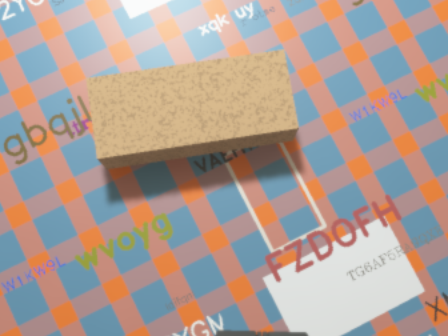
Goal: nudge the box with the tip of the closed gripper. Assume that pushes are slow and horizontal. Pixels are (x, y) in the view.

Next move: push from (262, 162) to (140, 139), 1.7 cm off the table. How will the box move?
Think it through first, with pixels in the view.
In the view, it goes mostly left.
The center of mass is at (193, 110).
The push's line passes below the center of mass.
Pushing left, below the center of mass, turns it clockwise.
Answer: It slides, and turns clockwise by about 10° (seen from above).
